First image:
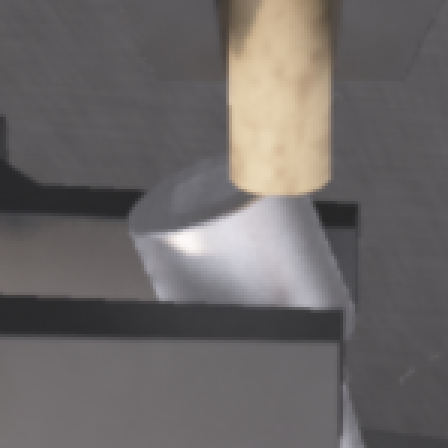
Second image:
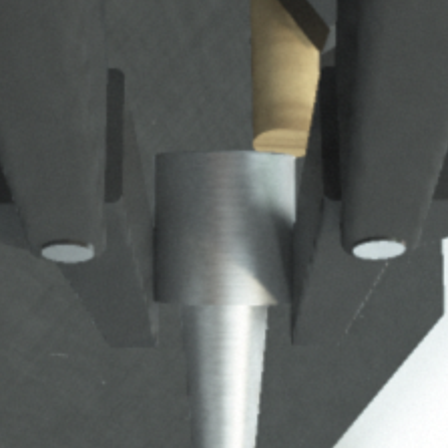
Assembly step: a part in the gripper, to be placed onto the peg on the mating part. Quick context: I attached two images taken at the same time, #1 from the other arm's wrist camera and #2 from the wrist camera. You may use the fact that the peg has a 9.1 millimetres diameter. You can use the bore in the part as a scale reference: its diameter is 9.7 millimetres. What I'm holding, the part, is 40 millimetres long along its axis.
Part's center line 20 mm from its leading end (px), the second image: [223, 317]
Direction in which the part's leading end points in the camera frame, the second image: [0.00, -1.00, -0.07]
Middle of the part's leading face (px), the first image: [209, 188]
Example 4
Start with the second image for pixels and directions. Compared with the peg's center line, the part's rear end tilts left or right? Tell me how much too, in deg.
Left, 1 degree
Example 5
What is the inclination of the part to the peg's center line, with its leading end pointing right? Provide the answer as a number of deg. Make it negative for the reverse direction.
1
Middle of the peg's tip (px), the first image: [279, 175]
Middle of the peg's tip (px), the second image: [287, 143]
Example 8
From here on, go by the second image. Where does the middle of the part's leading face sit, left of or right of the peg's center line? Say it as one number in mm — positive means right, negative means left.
-8.1
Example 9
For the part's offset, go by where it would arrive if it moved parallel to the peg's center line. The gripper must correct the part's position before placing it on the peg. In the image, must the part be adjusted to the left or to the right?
To the right
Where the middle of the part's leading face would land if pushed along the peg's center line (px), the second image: [223, 116]
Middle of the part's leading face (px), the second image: [223, 155]
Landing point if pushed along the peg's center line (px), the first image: [208, 137]
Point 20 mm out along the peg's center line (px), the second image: [291, 287]
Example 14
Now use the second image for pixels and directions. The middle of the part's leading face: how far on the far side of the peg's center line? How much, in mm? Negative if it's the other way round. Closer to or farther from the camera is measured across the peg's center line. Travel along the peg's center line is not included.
-8.1
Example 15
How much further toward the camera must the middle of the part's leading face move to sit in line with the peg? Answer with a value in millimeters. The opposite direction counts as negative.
-8.1
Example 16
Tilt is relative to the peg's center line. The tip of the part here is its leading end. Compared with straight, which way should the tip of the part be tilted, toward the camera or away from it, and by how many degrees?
Away from the camera, 21°
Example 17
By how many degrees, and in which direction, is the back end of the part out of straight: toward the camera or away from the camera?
21°, away from the camera
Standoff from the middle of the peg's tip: 5.3 mm
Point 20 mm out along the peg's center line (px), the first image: [279, 369]
